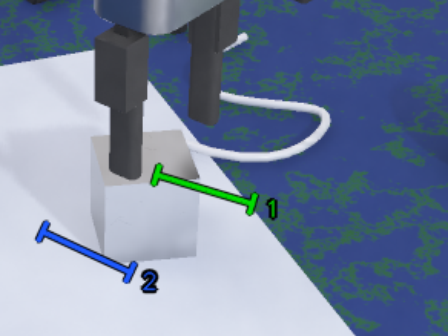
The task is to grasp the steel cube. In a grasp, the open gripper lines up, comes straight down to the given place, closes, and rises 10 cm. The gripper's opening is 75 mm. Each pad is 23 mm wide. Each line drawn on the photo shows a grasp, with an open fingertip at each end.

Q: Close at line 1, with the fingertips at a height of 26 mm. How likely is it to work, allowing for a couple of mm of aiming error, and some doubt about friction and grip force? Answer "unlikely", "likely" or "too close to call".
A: unlikely
